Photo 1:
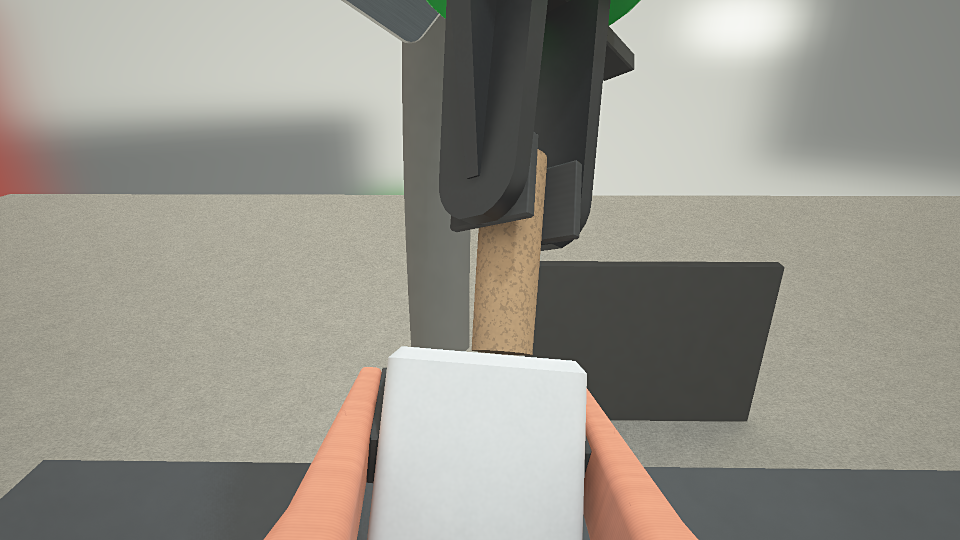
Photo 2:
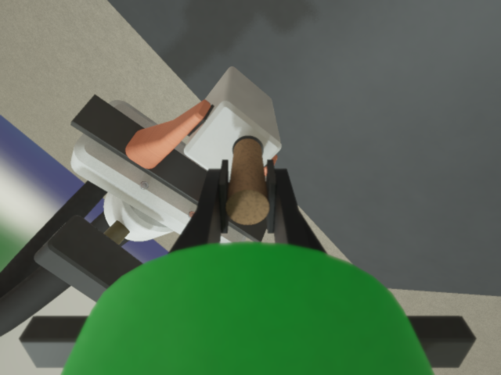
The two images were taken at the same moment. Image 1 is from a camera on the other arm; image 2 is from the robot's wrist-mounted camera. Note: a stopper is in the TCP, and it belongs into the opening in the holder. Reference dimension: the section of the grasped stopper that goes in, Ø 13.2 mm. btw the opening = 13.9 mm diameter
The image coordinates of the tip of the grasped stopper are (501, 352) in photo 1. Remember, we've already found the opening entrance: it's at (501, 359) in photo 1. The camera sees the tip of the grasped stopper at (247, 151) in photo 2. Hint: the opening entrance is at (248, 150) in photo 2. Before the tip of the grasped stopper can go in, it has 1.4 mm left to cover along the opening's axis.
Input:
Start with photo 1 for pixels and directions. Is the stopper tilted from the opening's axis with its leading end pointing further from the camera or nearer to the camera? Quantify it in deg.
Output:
0°

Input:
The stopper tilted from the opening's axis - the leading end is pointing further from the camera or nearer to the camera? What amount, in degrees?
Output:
0°

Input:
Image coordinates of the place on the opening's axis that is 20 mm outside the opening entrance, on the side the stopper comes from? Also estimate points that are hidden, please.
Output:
(507, 262)

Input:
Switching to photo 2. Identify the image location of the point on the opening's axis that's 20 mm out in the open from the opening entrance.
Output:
(248, 172)

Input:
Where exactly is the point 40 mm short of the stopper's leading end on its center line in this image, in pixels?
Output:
(247, 204)

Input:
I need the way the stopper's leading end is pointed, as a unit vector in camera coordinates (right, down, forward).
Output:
[0.00, -0.54, 0.84]

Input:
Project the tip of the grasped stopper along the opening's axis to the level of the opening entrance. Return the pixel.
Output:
(247, 150)

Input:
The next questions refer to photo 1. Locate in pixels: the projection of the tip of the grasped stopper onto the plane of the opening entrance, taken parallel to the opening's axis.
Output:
(501, 359)
